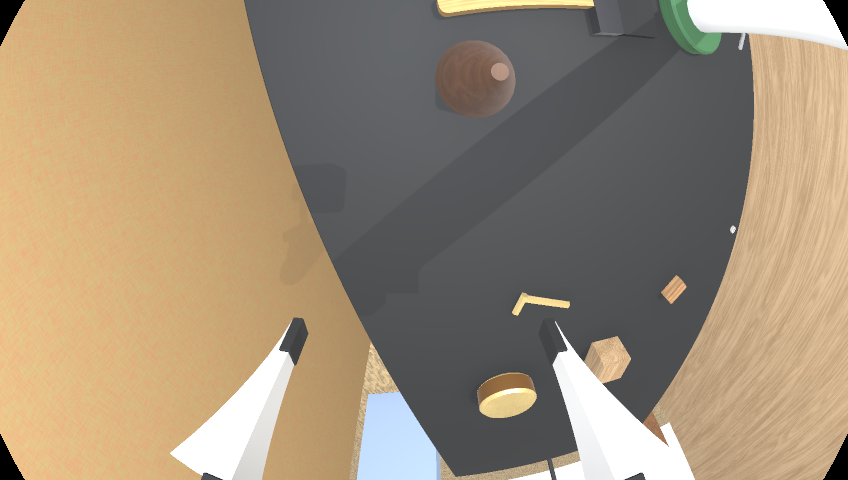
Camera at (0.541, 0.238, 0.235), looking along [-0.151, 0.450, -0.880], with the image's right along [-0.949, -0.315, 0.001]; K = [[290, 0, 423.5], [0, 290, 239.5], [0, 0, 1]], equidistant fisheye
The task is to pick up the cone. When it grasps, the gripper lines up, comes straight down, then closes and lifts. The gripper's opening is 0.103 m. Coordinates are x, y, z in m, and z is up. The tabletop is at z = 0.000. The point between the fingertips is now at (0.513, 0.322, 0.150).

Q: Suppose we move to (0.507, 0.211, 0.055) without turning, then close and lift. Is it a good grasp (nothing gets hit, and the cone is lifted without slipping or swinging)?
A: Yes.

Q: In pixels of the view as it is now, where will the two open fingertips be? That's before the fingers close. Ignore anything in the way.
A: (405, 72) and (567, 85)

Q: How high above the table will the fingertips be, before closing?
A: 0.055 m
